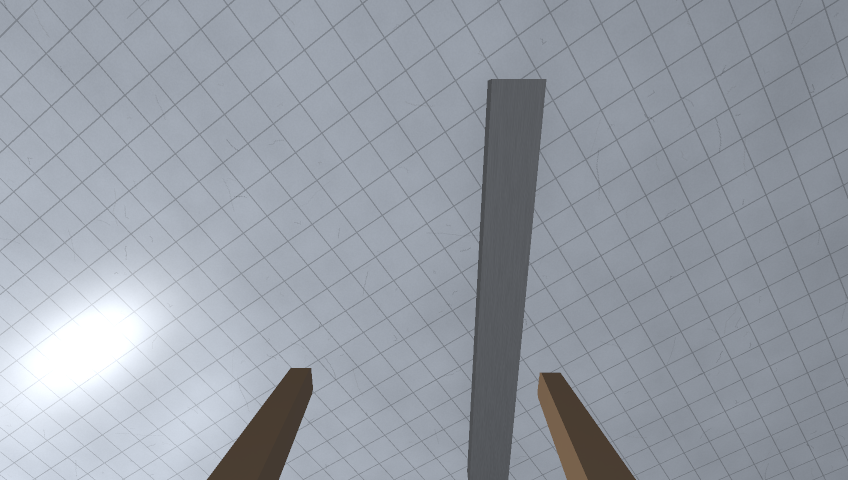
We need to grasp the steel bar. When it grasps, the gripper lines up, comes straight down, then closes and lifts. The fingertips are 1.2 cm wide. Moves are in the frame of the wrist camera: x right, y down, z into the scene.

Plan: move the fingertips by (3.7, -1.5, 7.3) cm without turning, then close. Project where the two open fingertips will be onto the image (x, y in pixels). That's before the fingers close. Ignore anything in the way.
(412, 307) and (567, 310)

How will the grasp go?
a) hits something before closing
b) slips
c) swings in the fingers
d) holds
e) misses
d

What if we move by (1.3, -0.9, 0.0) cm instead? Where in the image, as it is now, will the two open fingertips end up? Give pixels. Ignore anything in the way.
(346, 354) and (572, 358)

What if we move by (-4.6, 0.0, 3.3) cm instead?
(234, 354) and (421, 357)

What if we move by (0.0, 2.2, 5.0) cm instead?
(338, 389) and (511, 392)

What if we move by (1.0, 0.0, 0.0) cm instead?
(338, 378) and (564, 382)
